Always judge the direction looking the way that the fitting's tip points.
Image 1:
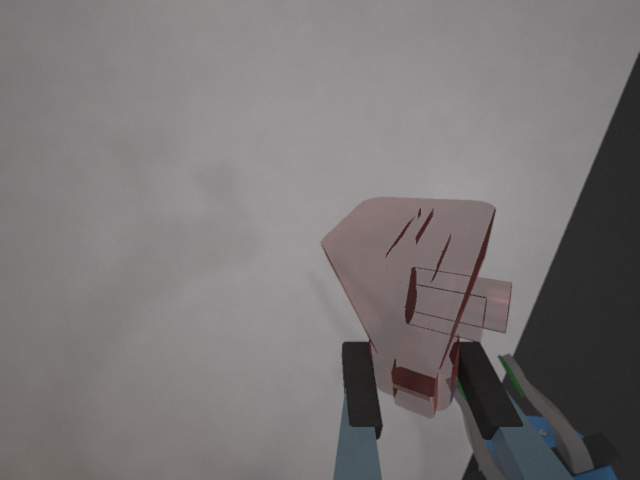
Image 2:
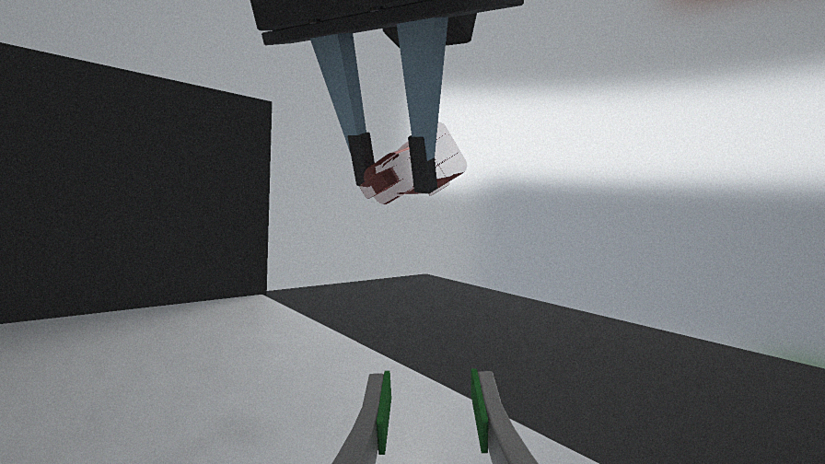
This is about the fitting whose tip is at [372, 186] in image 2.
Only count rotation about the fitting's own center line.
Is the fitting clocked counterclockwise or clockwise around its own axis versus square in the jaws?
clockwise
